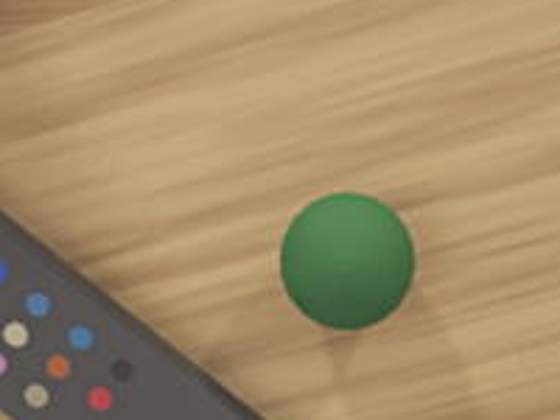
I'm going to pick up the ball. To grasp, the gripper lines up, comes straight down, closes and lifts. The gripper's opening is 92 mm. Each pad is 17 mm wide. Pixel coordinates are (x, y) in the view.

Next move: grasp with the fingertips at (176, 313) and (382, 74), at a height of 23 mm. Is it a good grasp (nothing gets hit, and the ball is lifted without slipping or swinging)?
No
